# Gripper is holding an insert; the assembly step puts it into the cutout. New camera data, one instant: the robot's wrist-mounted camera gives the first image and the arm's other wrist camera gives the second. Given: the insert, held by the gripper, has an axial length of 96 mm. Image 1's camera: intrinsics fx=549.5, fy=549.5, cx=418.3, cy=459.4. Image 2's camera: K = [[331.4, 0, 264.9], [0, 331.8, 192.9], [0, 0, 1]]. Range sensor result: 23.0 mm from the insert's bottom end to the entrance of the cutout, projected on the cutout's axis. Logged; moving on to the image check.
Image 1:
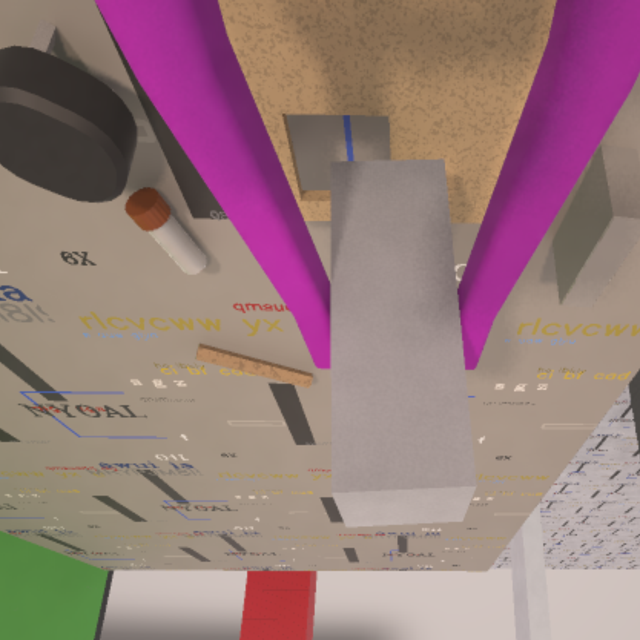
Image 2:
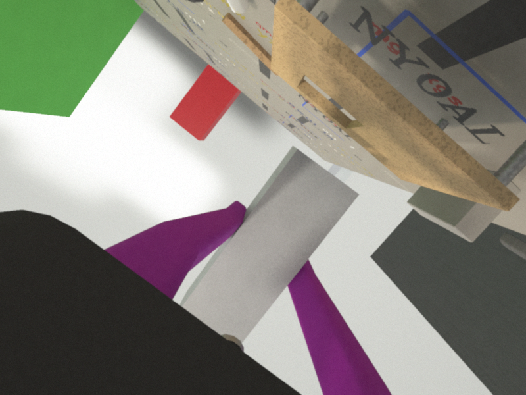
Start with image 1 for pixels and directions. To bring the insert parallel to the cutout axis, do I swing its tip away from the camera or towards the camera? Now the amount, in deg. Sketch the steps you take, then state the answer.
If it were straight, the insert would be seen about 43° from end-on
It's seen about 45° from end-on
Its back end leans 45 - 43 = 2° away from the camera, so its tip points towards the camera
Final answer: 2° away
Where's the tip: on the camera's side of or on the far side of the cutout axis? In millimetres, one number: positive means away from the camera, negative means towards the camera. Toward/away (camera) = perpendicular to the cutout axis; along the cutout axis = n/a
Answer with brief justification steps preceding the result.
Image 1: tip at (389,204), cutout at (341,161)
Image 2: tip at (322,167), cutout at (327,104)
Let g be the gap along the axis, d the offset away from image 1's camera, and s the offset to the right in image 1
s ≈ 15.6 mm
In image 1 it looks 9.5 mm out along the axis: 0.64 g + 0.77 d - 0.05 s = 9.5
In image 2 it looks 22.1 mm out along the axis: 0.98 g + 0.18 d + 0.03 s = 22.1
Solving: g = 23.2 mm, d = -5.9 mm
Final answer: -5.9
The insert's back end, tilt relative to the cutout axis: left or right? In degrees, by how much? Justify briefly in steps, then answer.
Tip at (389,204)
50 mm back along its center line: (396,346)
If it were straight, that would be at (385,343)
The difference has a component of 10.9 px right
At about 3.67 px/mm, that's 10.9 / 3.67 = 3.0 mm
Its back end leans asin(3.0 / 50) = 3° that way, so its tip points left
Final answer: 3° right
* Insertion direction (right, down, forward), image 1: [0.00, -0.93, 0.38]
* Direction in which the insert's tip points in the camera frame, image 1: [-0.06, -0.94, 0.35]
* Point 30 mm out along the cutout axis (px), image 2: (285,156)
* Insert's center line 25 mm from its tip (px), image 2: (290,211)
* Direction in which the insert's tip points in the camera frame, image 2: [0.58, -0.80, -0.16]
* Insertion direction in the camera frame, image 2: [0.63, -0.77, -0.13]
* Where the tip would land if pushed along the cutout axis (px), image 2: (356,127)
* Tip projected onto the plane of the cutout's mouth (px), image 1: (390,151)
